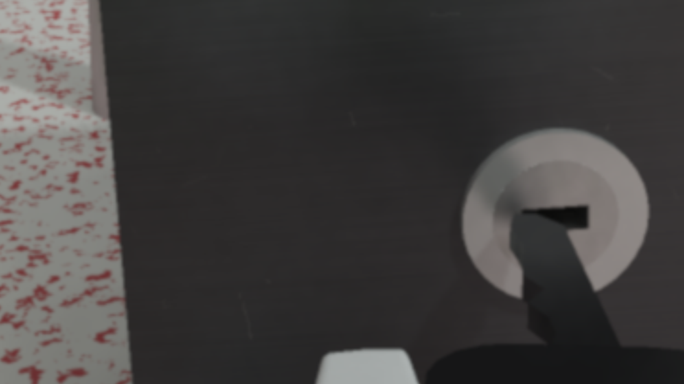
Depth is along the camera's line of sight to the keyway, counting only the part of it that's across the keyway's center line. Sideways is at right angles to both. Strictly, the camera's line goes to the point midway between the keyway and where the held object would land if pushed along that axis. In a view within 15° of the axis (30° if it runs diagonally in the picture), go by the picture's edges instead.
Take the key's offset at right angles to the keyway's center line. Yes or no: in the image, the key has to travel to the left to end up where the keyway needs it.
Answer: No

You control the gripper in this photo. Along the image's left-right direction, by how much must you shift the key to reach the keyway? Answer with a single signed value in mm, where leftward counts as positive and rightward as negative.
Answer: -2.9 mm

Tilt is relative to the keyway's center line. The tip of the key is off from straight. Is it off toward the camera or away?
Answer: away

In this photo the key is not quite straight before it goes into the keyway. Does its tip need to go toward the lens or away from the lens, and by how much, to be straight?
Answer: Toward the lens, 5°

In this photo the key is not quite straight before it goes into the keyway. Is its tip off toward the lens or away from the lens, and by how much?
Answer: Away from the lens, 5°

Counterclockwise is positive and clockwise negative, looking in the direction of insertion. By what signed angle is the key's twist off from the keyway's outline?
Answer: -3°

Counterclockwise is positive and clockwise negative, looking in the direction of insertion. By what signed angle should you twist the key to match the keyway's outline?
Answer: +3°

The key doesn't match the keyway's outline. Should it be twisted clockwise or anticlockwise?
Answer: anticlockwise

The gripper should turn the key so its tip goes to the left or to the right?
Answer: So the tip goes to the left.

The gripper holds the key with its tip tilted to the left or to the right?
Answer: The tip is tilted to the right.

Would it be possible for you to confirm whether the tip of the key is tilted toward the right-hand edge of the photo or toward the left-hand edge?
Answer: It is tilted toward the right-hand edge.
